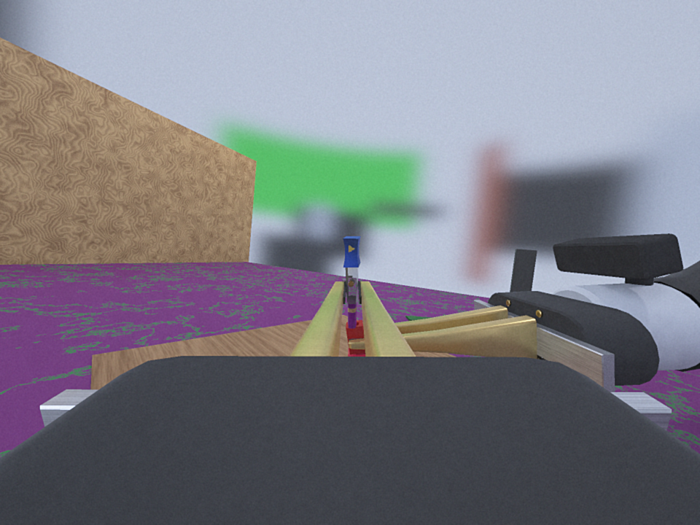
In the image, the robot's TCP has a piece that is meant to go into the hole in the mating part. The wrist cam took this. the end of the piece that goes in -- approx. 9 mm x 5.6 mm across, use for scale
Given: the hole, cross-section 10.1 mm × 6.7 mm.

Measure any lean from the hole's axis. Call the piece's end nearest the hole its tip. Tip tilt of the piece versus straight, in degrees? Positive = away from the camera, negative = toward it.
+9°
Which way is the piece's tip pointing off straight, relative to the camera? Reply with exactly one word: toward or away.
away
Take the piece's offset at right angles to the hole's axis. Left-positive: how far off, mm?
1.8 mm
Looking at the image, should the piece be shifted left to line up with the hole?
No
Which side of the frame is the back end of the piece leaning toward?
Right
